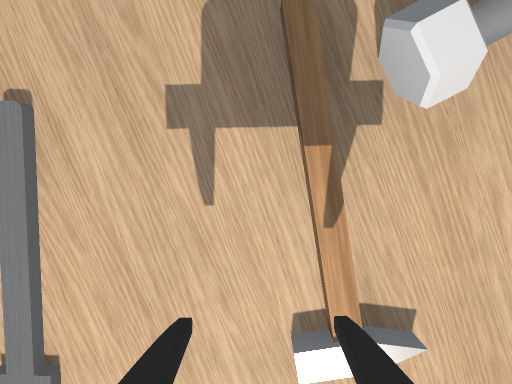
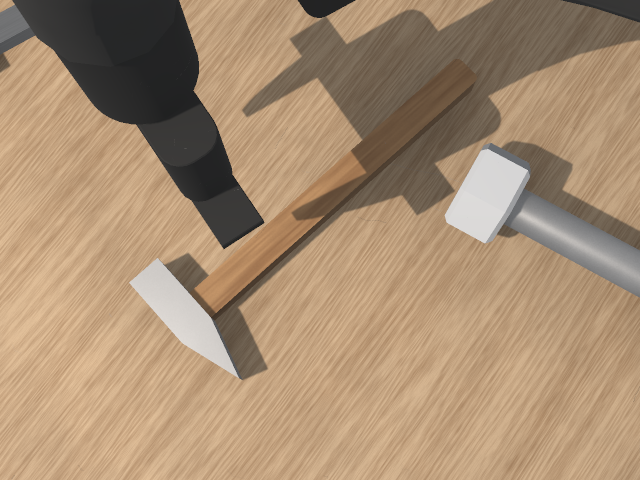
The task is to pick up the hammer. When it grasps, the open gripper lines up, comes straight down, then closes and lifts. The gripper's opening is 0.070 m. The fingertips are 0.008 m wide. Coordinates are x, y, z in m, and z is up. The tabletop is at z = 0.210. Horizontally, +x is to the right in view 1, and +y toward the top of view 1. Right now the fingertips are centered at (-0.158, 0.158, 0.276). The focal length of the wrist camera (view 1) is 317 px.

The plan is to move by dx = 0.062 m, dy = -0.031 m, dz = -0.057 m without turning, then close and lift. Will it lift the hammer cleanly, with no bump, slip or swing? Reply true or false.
true

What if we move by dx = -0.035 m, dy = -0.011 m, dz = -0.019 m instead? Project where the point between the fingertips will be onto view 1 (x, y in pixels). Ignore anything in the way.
(200, 323)

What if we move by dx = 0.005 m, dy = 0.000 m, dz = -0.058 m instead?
(270, 279)

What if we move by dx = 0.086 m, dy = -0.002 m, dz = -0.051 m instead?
(395, 287)

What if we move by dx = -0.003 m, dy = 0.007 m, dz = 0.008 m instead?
(256, 317)

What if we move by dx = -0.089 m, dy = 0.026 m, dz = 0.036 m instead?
(27, 305)

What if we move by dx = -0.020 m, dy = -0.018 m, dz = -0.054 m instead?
(232, 307)

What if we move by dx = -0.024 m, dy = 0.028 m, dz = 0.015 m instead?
(208, 280)

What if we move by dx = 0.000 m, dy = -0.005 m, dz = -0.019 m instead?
(262, 314)
